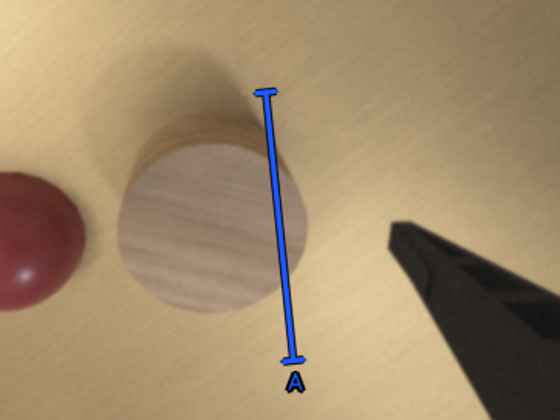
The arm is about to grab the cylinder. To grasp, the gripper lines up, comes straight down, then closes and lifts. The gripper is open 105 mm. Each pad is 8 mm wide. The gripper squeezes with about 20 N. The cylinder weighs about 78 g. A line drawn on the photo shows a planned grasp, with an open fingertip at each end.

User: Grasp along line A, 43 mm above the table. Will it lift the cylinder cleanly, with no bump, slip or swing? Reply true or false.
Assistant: false
